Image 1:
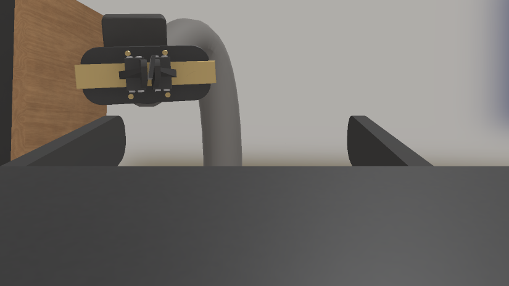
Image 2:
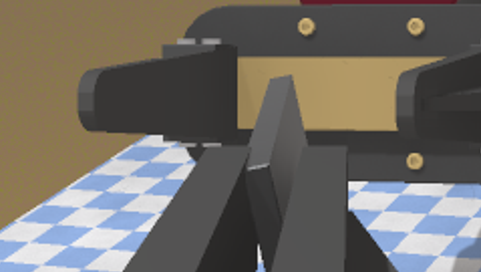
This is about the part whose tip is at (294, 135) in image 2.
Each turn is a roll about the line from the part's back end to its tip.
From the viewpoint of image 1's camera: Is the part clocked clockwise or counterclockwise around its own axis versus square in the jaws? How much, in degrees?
12° clockwise

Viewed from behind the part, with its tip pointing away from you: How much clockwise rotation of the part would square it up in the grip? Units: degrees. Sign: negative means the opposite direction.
12

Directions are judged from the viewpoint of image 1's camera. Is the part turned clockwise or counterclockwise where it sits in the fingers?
clockwise

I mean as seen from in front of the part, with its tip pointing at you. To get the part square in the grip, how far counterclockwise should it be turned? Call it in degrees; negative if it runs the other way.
12
